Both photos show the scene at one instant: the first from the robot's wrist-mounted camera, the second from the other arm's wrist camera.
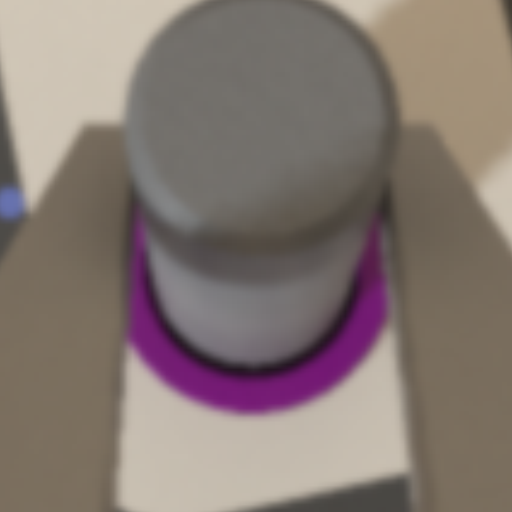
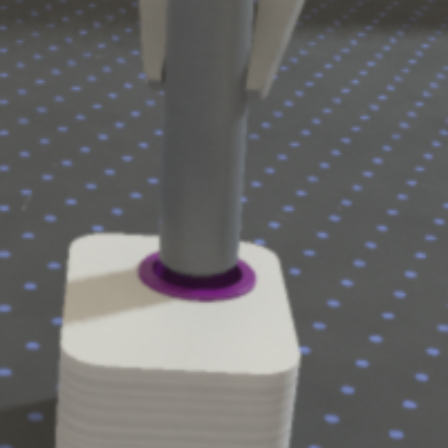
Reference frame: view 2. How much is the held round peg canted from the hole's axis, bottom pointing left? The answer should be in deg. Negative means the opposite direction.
-2.4
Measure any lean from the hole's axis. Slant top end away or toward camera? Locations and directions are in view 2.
away
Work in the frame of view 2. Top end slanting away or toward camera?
toward
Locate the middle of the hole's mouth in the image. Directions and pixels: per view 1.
(252, 267)
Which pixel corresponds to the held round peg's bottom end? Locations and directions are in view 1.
(251, 266)
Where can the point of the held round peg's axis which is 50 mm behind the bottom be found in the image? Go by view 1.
(259, 162)
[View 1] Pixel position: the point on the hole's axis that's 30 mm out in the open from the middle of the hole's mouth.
(243, 230)
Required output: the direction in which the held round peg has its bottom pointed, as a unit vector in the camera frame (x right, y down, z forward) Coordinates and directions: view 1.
[0.00, 0.30, 0.95]
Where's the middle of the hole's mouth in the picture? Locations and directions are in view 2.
(197, 270)
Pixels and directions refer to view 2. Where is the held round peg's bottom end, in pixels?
(198, 260)
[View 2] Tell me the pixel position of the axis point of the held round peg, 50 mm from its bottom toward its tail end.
(207, 53)
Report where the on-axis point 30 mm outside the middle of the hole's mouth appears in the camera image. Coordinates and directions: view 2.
(208, 148)
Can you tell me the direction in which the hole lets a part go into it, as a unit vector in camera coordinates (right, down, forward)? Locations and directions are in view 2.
[-0.09, 0.91, 0.39]
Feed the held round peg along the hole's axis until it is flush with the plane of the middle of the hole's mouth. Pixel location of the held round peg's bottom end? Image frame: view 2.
(197, 270)
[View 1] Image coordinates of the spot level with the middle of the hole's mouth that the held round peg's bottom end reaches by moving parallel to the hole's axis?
(252, 269)
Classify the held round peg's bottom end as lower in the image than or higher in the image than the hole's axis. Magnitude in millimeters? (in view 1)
lower, 0.2 mm
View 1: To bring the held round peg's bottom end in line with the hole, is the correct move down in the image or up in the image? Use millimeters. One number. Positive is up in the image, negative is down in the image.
0.2
